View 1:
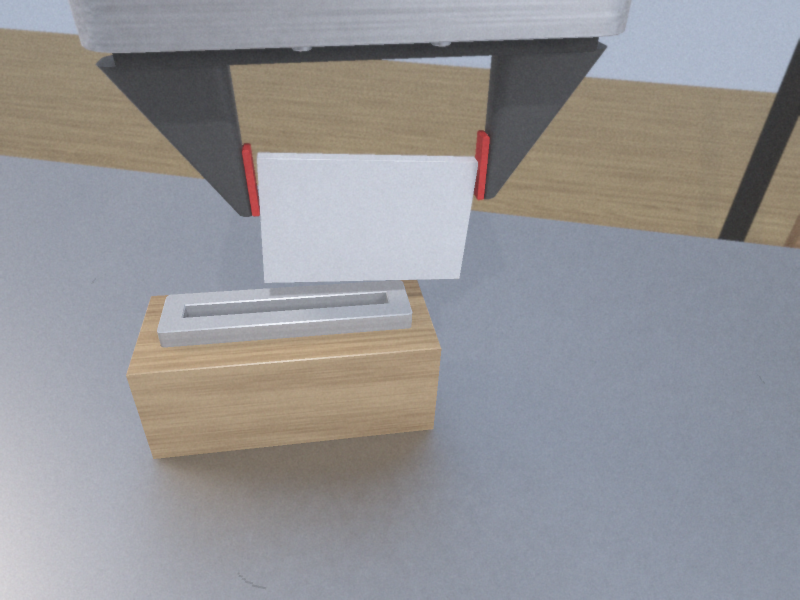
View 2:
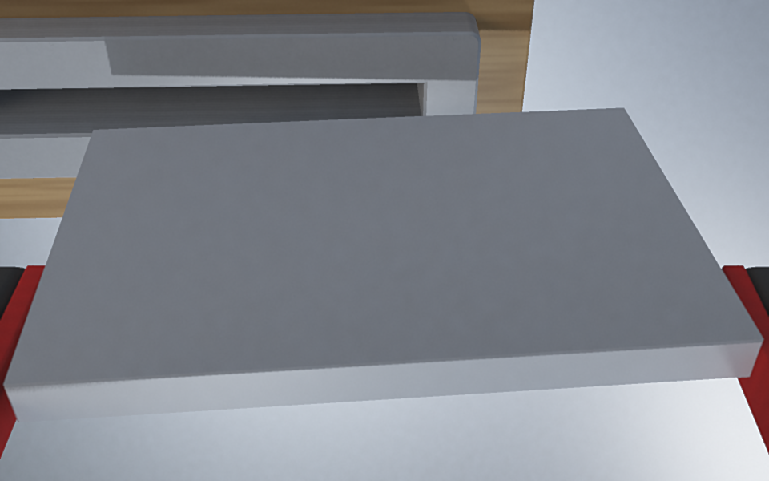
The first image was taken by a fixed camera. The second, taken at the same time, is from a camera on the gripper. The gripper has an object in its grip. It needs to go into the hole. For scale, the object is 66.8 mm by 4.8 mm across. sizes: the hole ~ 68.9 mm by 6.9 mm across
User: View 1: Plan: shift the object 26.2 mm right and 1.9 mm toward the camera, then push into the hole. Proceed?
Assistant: Not yet. That move goes the wrong way. Swing the object's tail end 2.8° left, pivoting on its leading end. Move the object 26.2 mm left and 1.9 mm toward the camera. Then push it straight in.
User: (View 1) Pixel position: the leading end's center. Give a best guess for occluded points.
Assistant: (364, 277)
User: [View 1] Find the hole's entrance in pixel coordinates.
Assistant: (288, 303)
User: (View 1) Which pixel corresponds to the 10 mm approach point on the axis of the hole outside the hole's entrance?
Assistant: (286, 279)
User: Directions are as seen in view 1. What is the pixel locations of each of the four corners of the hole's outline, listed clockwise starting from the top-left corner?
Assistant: (185, 305), (385, 291), (388, 302), (182, 317)
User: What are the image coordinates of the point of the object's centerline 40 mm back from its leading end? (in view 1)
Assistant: (370, 166)
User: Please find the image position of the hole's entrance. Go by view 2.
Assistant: (168, 111)
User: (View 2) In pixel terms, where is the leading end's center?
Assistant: (364, 134)
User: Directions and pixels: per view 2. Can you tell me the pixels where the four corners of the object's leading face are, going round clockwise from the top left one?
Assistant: (93, 129), (623, 106), (617, 139), (101, 162)
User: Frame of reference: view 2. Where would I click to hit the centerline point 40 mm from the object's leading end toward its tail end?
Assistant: (391, 358)
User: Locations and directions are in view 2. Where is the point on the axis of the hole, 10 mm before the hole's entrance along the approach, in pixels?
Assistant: (155, 151)
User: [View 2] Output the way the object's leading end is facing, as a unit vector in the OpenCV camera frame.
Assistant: [-0.08, -0.61, 0.79]
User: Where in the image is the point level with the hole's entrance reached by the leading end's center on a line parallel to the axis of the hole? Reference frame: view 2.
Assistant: (363, 101)
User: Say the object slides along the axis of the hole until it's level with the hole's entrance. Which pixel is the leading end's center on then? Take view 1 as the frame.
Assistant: (364, 297)
